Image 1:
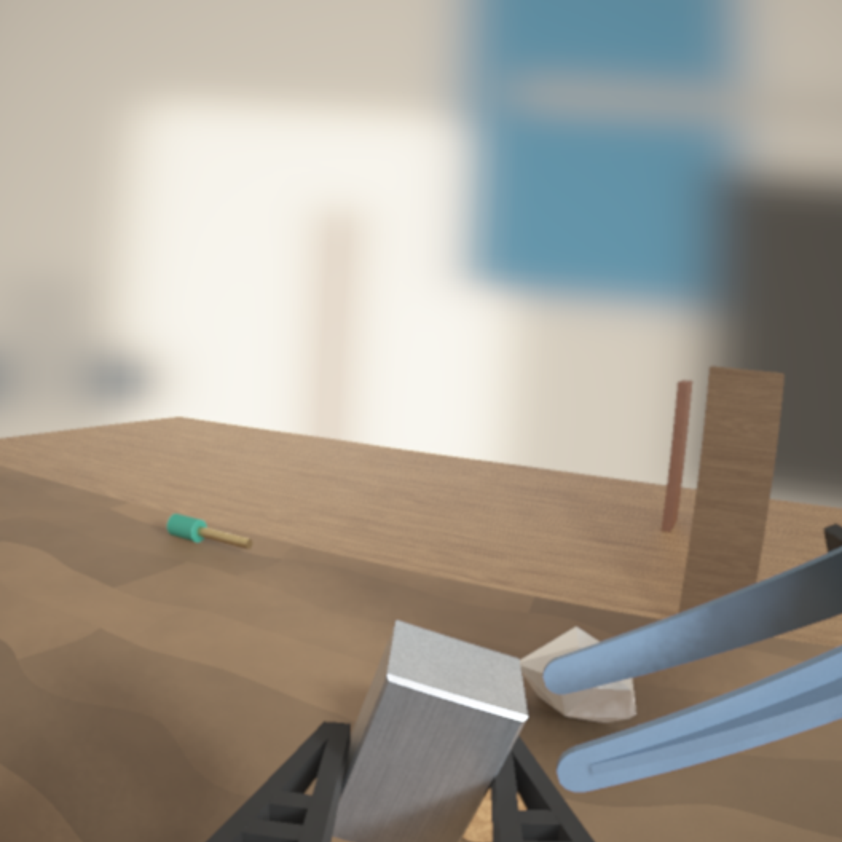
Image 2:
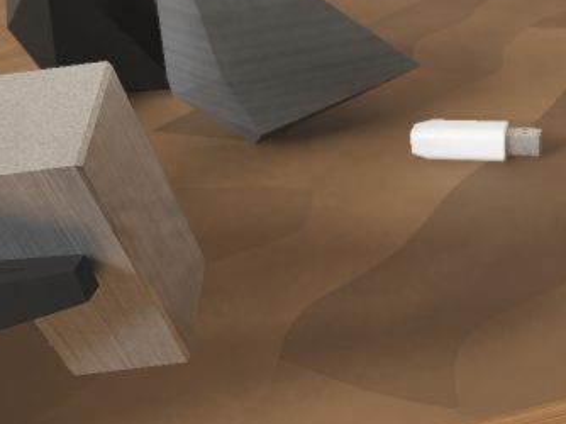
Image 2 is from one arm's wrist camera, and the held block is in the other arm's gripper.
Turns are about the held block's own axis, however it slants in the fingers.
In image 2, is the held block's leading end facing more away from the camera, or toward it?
toward
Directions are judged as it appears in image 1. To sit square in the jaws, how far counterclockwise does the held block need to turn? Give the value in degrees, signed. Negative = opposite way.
16
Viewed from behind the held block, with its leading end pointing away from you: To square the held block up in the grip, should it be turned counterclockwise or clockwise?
counterclockwise
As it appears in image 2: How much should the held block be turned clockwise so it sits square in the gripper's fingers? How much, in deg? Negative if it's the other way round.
16
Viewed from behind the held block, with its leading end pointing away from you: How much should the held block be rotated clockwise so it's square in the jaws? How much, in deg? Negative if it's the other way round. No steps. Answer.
-16
